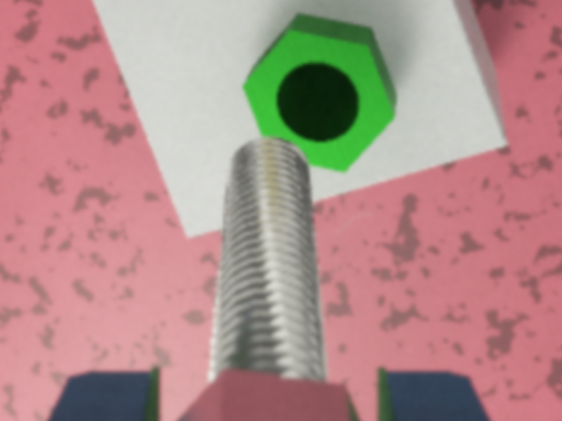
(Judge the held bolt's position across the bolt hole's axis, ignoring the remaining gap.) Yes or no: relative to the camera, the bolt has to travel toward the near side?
Yes
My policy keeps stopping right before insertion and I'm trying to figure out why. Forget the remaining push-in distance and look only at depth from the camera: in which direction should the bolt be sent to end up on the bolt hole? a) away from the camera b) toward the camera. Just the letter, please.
b
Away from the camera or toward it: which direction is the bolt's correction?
Toward the camera.
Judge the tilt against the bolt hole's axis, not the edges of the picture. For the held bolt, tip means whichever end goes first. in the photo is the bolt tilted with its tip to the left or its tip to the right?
left
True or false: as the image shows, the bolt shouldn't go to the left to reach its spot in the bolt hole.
True
